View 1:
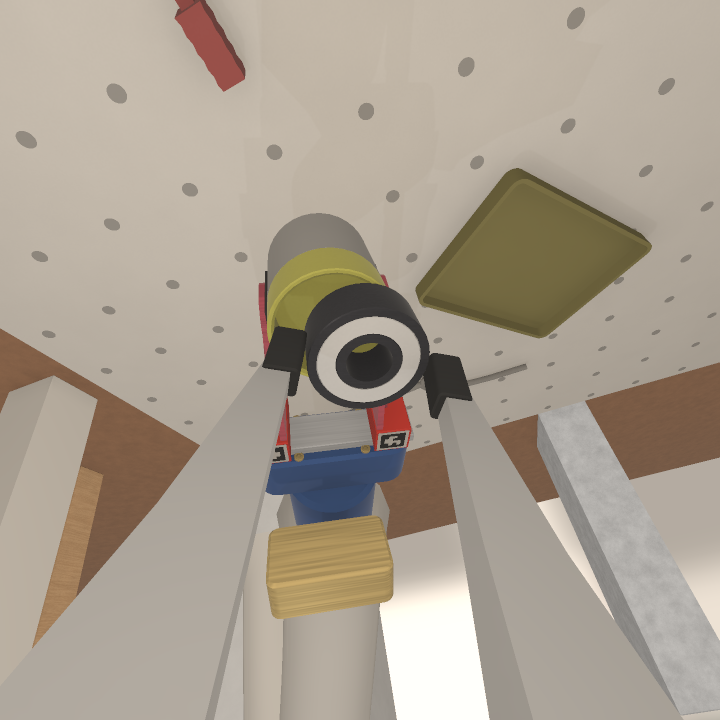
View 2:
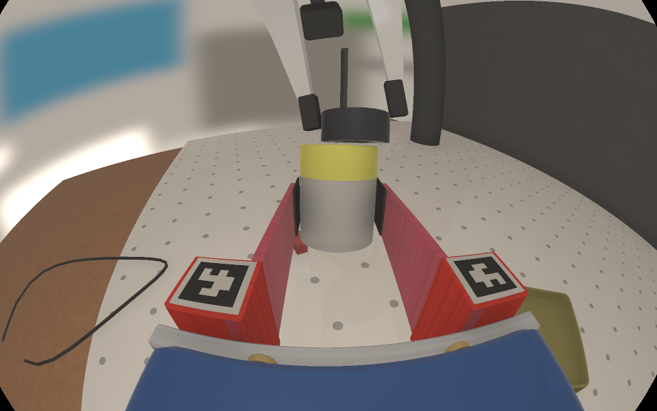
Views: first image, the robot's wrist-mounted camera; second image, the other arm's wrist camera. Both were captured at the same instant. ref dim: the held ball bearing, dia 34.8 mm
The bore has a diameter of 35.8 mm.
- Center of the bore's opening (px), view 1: [333, 329]
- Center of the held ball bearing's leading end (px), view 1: [360, 334]
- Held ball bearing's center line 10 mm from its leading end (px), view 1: [366, 353]
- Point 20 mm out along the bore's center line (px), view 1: [342, 369]
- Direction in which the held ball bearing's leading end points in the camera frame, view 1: [-0.15, -0.57, 0.81]
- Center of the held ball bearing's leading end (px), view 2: [355, 141]
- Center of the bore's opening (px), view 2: [339, 145]
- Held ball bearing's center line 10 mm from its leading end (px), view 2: [355, 122]
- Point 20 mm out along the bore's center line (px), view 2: [339, 106]
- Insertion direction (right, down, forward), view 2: [-0.02, 0.97, 0.23]
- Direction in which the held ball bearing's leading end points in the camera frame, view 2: [-0.01, 0.98, 0.21]
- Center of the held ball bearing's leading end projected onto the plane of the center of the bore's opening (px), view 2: [355, 145]
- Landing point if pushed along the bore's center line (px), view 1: [359, 331]
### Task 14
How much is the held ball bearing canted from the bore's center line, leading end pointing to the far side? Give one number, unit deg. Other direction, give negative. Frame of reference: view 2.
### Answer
-1
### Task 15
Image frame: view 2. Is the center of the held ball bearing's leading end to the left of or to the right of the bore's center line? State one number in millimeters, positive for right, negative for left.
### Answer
8.3
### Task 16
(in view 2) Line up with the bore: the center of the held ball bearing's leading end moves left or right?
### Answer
Left
